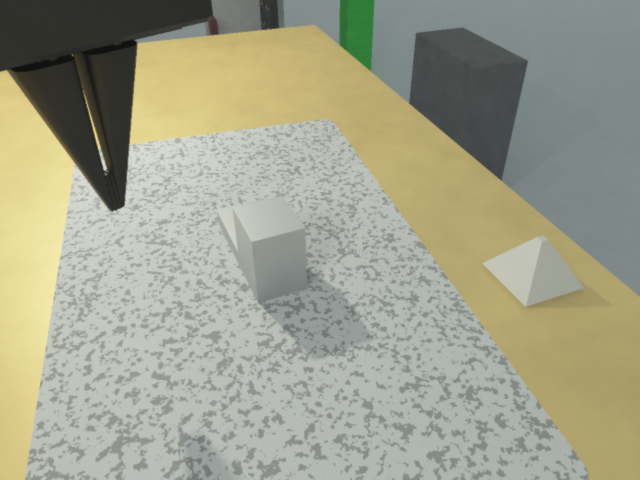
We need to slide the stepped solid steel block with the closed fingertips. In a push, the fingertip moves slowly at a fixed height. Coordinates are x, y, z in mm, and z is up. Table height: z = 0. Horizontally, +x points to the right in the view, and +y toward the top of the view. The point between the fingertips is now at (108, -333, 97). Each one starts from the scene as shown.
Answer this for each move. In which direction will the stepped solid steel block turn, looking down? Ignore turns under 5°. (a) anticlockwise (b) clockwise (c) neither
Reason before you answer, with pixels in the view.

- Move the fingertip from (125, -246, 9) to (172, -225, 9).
Center of mass: (264, 243)
Path: (189, 236) to (244, 222)
Looking along the push, its line passes 56 mm left of the center of mass.
Pushing on the left turns it clockwise.
Answer: b

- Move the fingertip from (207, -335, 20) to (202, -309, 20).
Center of mass: (264, 243)
Path: (275, 296) to (270, 273)
The line of the push goes through the center of mass.
That leaves almost no lever to turn it.
Answer: c
